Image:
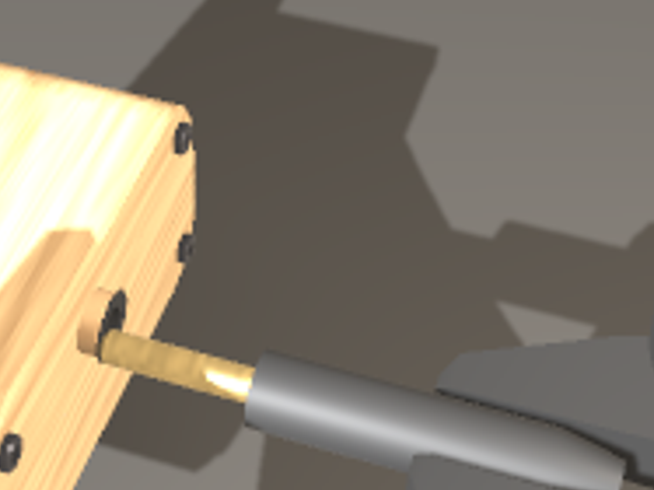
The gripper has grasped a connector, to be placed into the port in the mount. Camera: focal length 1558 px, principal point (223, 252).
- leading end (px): (103, 345)
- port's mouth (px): (111, 326)
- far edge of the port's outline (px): (117, 328)
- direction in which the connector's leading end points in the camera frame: [-0.94, -0.24, 0.23]
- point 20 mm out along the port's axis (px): (281, 373)
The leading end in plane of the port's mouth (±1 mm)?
yes
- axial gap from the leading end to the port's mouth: 0.1 mm
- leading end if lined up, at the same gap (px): (113, 326)
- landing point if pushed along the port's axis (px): (102, 344)
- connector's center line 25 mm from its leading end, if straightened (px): (319, 404)
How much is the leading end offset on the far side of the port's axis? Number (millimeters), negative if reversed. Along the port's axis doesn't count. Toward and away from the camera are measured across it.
-1.5
